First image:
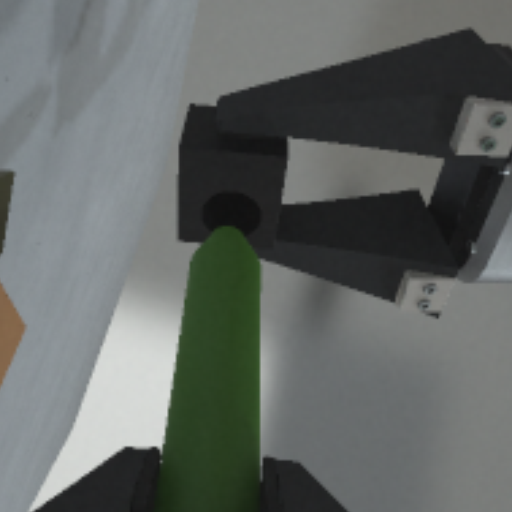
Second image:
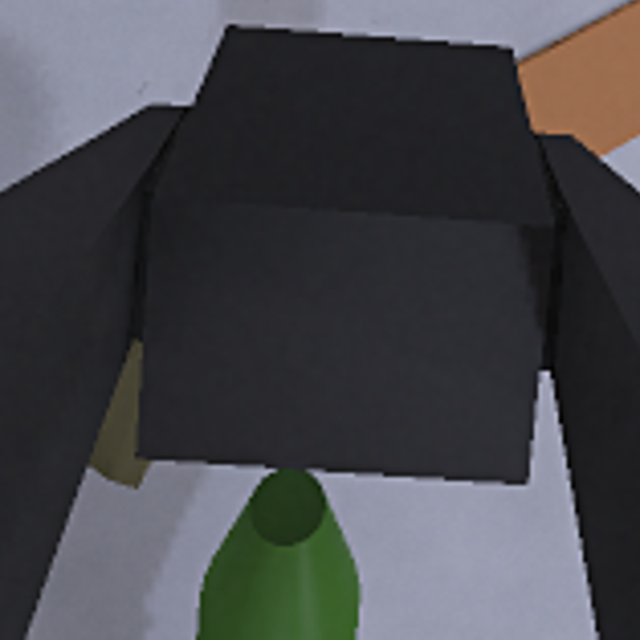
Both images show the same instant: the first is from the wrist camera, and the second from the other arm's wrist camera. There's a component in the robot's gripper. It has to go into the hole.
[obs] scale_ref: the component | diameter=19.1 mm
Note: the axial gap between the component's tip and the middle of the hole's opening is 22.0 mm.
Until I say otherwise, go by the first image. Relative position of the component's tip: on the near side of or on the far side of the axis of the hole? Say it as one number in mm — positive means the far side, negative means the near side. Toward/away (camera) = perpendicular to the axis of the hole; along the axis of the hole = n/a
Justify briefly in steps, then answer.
The first image: tip at (227, 238), hole at (231, 215)
The second image: tip at (288, 505), hole at (389, 342)
Let g be the gap along the axis, d the offset away from the first image's camera, and s the offset to the right in the first image
s ≈ -0.5 mm
In the first image it looks 6.4 mm out along the axis: 0.65 g + 0.76 d = 6.4
In the second image it looks -10.3 mm across the axis (right is positive): 1.0 d + 0.07 s = -10.3
Solving: g = 21.8 mm, d = -10.3 mm
Answer: -10.3
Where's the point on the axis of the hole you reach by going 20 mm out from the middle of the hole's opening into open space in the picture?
(227, 259)
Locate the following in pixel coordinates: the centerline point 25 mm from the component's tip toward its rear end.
(222, 306)
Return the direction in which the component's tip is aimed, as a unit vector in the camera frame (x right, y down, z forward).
[0.03, -0.58, 0.81]
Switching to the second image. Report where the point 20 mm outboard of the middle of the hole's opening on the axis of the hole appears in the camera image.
(375, 499)
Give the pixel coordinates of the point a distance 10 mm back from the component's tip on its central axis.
(281, 582)
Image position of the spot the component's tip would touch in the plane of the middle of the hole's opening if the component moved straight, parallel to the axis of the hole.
(302, 333)
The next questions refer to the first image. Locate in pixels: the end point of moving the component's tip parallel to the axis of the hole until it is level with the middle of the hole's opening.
(232, 190)
